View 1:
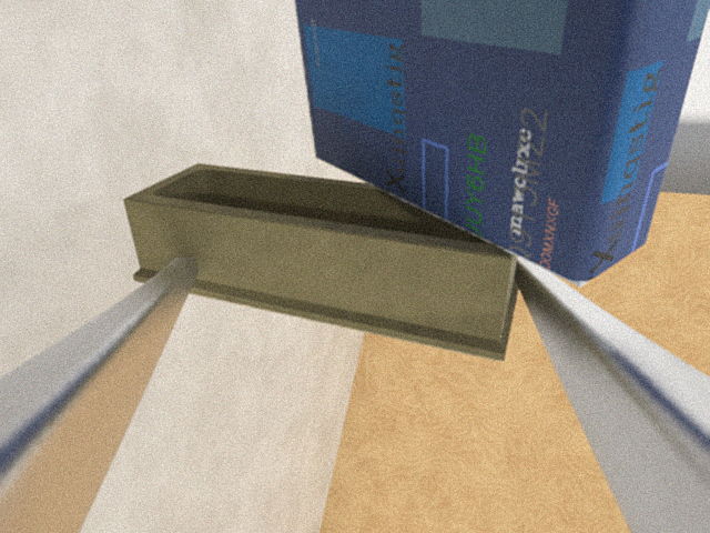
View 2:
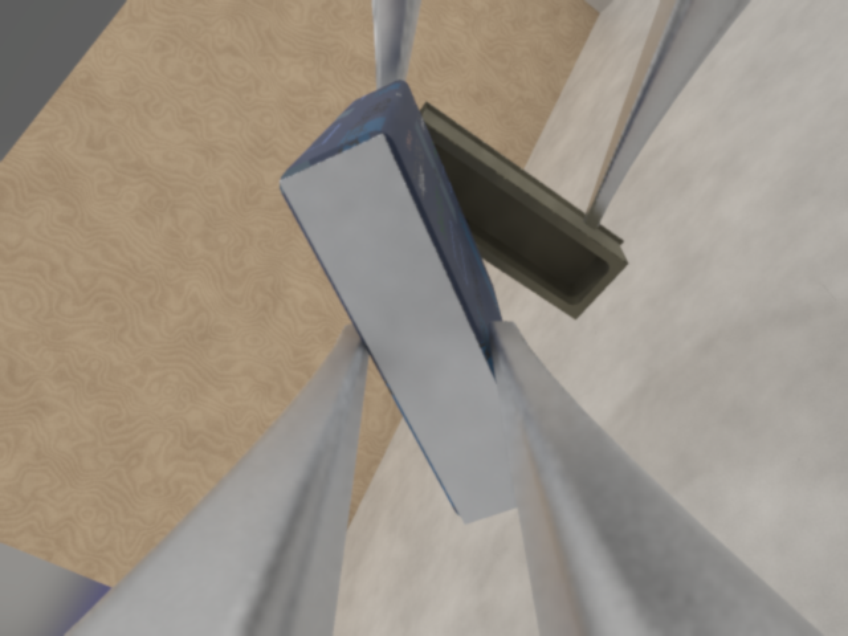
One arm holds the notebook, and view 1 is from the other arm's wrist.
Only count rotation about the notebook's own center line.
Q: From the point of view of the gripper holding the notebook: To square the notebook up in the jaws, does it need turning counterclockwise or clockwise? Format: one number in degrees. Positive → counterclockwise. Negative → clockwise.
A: -23
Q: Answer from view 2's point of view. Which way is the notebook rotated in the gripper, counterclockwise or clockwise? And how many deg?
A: counterclockwise, 23 degrees
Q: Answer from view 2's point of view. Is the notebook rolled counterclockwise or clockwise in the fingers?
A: counterclockwise
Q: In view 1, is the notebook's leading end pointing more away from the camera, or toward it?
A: away
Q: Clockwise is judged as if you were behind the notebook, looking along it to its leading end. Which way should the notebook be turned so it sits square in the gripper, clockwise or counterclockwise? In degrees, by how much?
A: clockwise, 23 degrees
